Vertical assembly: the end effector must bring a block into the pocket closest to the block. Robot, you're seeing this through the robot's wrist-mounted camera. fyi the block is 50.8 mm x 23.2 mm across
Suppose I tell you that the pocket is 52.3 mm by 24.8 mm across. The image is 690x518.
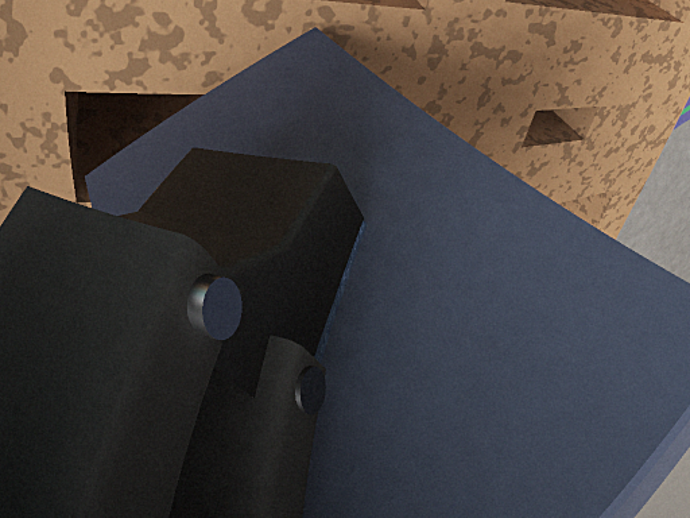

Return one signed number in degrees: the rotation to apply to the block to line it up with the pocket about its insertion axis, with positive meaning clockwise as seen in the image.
30

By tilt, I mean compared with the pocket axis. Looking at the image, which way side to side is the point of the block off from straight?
Left

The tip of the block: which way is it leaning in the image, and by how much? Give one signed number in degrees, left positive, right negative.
9°

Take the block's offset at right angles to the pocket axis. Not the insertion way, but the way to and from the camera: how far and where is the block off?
4 mm too close to the camera

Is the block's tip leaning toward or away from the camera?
It's leaning away from the camera.

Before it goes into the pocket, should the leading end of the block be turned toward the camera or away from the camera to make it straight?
toward

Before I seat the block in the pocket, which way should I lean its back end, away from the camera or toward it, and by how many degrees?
Away from the camera, by 6 degrees.

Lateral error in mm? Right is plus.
6 mm
